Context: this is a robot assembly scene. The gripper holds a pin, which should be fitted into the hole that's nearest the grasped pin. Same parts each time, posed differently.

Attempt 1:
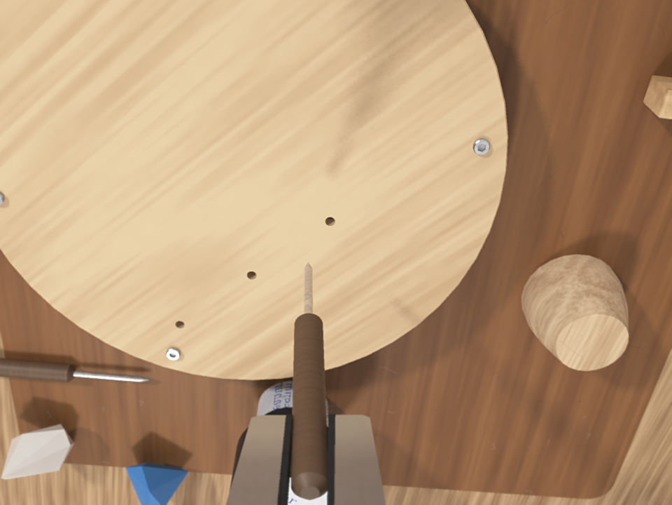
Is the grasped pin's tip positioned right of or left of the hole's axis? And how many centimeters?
Left, 0.56 cm
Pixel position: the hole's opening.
[330, 221]
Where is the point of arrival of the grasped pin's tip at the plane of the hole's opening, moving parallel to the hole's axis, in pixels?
[311, 221]

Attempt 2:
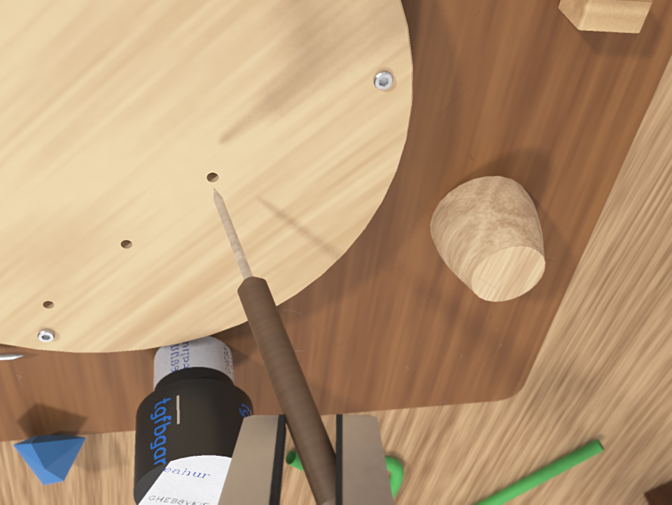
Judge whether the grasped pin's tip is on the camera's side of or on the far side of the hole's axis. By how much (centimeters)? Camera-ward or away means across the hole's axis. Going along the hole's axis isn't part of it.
Camera's side, 0.41 cm
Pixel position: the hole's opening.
[212, 177]
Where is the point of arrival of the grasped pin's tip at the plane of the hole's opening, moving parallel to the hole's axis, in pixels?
[211, 164]

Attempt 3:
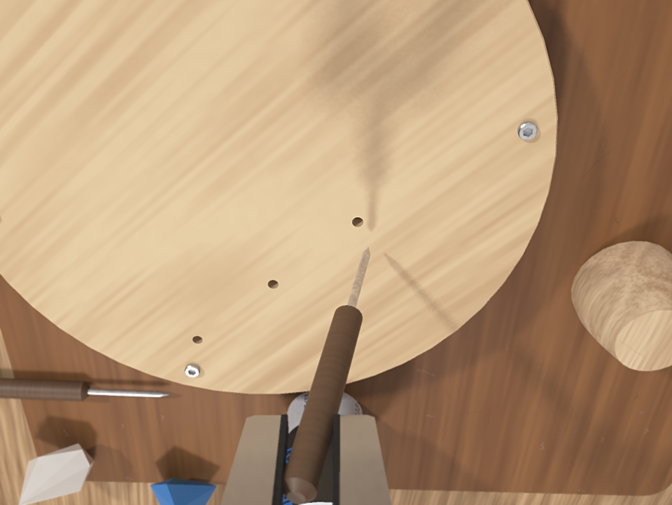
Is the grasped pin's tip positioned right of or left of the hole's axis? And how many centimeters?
Right, 0.25 cm
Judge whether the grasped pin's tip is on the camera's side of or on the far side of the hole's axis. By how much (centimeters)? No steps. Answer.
Far side, 0.54 cm
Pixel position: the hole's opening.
[357, 222]
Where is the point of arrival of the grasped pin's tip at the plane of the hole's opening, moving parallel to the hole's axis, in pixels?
[367, 239]

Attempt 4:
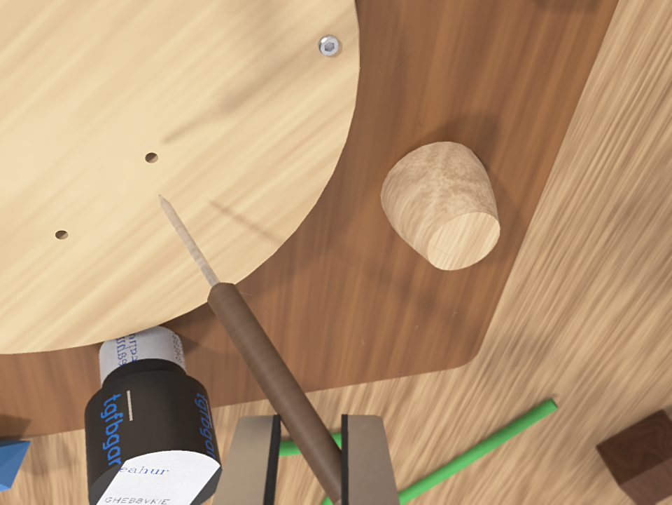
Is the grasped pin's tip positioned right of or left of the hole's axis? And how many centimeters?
Right, 0.03 cm
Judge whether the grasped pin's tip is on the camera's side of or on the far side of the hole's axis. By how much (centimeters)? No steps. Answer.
Far side, 0.26 cm
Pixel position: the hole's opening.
[151, 157]
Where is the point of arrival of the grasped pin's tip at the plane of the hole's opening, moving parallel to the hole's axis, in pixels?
[154, 166]

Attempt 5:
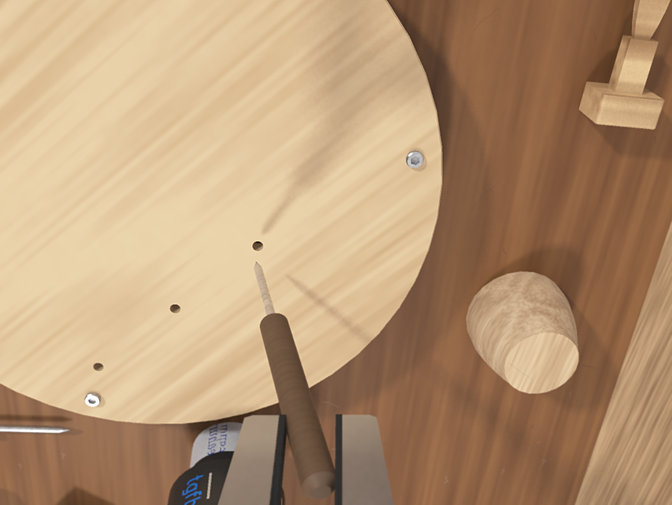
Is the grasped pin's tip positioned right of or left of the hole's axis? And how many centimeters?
Left, 0.03 cm
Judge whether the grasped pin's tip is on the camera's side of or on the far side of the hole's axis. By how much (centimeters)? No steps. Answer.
Far side, 0.09 cm
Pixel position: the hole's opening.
[257, 246]
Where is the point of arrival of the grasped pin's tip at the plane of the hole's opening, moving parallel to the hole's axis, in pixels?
[256, 248]

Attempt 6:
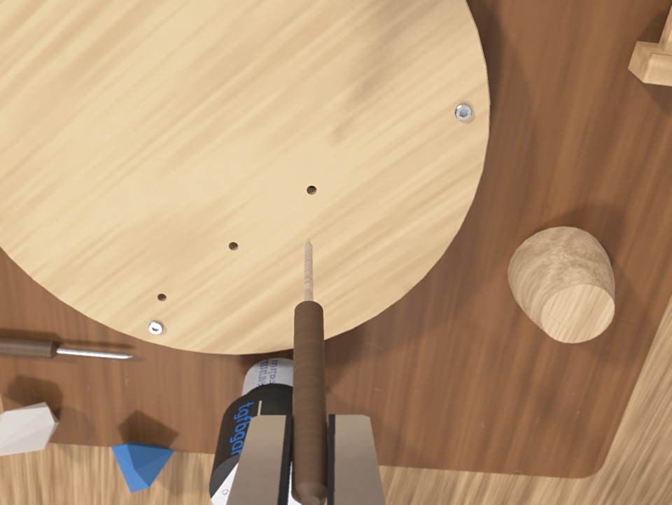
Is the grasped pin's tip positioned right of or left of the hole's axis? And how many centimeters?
Right, 0.01 cm
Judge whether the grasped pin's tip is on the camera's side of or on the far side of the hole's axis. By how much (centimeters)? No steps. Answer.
Far side, 0.14 cm
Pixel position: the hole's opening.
[311, 190]
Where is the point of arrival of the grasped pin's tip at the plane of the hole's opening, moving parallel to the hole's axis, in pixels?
[311, 194]

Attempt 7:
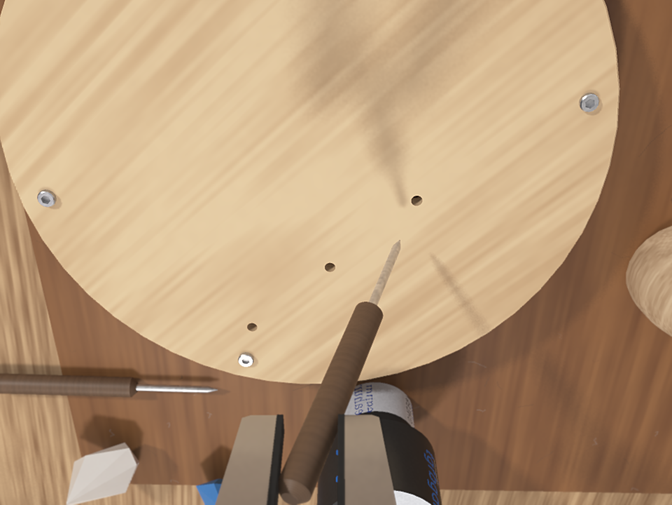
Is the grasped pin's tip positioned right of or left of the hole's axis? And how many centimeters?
Left, 0.60 cm
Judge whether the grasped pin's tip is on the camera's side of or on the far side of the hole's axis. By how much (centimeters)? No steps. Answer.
Far side, 0.59 cm
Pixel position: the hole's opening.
[416, 200]
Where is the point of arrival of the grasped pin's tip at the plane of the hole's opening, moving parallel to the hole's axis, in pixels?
[397, 224]
